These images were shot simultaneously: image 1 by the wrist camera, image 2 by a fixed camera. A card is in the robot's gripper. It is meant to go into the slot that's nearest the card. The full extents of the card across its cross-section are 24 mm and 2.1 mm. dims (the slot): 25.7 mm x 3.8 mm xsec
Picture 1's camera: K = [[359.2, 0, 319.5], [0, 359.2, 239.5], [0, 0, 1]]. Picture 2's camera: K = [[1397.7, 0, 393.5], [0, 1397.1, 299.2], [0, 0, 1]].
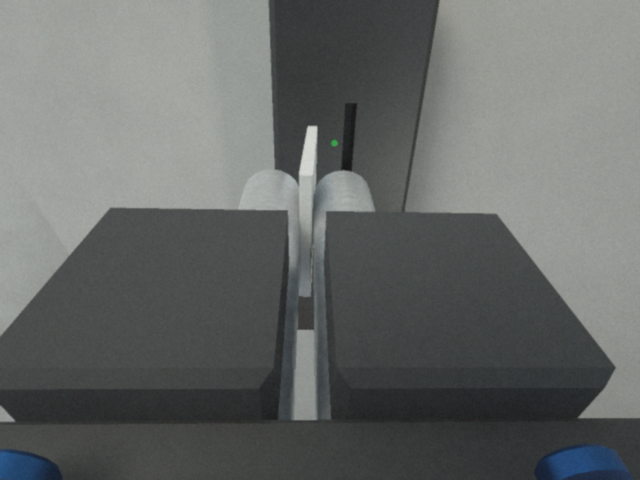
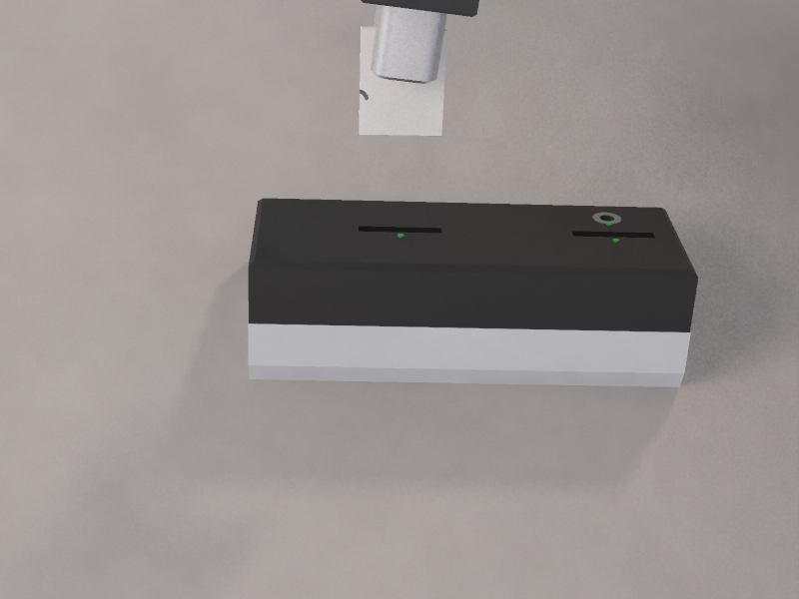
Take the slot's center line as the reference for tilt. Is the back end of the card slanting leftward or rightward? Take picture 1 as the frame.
It slants leftward.

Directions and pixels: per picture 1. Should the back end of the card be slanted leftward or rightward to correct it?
It should be slanted rightward.

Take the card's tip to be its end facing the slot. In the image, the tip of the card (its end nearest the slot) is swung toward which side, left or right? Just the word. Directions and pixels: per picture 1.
right

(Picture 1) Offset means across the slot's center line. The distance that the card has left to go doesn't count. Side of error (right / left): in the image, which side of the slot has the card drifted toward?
Left

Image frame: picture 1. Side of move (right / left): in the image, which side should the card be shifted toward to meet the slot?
Right

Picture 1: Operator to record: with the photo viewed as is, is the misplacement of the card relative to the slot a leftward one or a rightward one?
Leftward

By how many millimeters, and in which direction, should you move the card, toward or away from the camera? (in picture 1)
5 mm away from the camera

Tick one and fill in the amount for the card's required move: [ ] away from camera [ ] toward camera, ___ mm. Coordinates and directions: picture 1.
Away from camera, 5 mm
